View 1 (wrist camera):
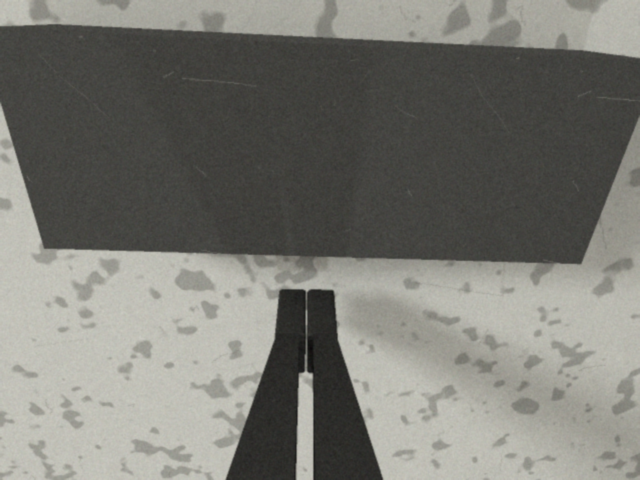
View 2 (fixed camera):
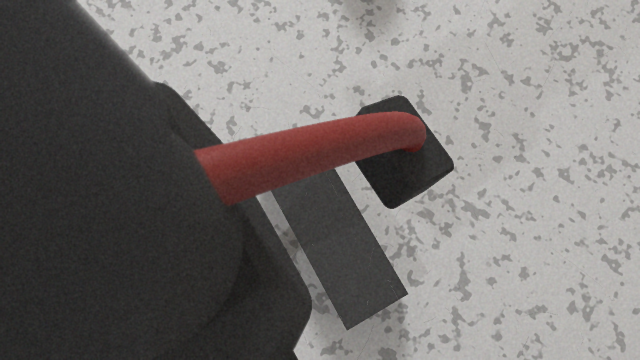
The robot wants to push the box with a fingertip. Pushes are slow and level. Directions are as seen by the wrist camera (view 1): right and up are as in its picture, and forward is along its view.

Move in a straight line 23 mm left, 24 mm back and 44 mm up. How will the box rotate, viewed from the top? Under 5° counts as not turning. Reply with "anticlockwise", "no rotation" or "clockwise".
clockwise

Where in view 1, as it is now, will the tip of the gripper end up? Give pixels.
(208, 144)

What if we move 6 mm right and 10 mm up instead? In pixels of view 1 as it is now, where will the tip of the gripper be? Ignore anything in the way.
(327, 275)
